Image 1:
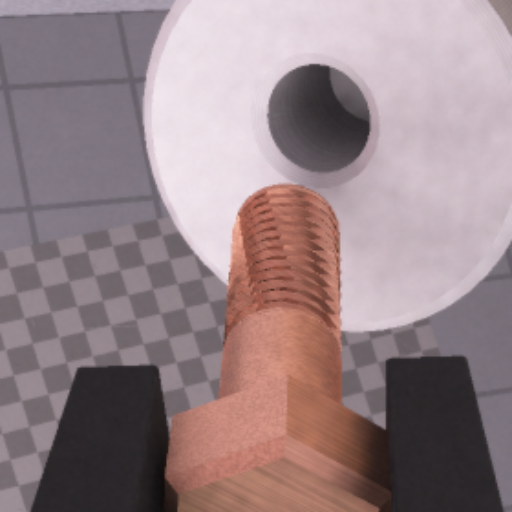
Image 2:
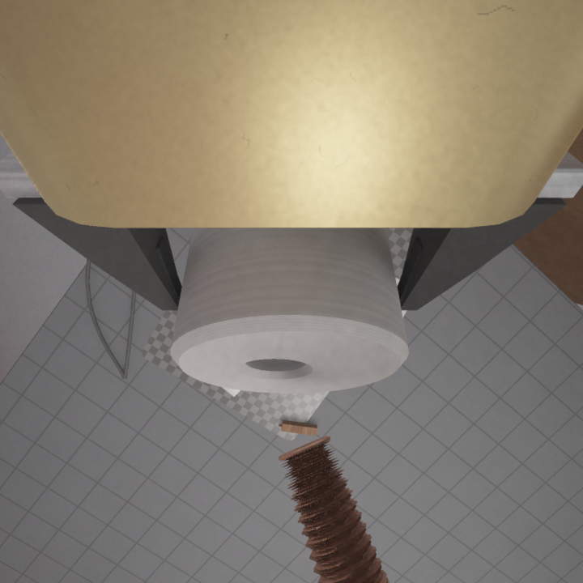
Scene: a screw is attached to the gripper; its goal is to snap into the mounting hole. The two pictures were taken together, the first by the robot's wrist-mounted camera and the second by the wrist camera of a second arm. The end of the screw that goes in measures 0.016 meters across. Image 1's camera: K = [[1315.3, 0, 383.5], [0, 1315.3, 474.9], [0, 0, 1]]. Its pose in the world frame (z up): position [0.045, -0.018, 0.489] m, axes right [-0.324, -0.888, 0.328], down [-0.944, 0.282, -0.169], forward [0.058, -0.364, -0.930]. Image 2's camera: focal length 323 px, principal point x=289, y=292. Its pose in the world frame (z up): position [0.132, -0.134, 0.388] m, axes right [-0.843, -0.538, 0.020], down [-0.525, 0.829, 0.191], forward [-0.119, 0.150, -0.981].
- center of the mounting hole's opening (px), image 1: x=314, y=122
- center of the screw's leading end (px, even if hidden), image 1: x=286, y=228
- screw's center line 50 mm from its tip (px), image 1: x=278, y=445
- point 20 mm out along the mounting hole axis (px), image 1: x=275, y=153
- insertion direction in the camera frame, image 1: [0.24, -0.46, 0.86]
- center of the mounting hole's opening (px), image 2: x=275, y=370
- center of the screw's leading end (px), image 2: x=303, y=445
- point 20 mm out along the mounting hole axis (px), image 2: x=273, y=449
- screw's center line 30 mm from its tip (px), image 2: x=351, y=578
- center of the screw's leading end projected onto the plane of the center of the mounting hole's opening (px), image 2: x=302, y=377
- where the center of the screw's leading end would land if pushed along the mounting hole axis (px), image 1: x=321, y=194
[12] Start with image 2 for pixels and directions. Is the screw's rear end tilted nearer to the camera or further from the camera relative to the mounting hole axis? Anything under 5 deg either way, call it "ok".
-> ok
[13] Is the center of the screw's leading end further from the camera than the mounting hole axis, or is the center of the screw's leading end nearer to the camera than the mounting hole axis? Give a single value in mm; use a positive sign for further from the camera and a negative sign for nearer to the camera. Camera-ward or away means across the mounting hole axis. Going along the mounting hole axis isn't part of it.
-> 8.3
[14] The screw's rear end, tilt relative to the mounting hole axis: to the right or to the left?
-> right
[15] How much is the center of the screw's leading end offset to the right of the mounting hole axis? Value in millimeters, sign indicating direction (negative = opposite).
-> 7.9
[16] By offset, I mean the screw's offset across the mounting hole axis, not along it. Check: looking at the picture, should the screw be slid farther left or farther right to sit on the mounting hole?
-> Farther left
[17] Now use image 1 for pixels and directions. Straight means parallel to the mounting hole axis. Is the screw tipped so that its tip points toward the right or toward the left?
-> Its tip points toward the left.
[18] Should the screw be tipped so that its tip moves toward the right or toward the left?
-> Its tip should move toward the right.
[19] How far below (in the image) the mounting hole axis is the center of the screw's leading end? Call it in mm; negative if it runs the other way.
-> 11.4
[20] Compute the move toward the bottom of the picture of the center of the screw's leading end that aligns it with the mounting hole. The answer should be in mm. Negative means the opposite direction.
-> -11.4
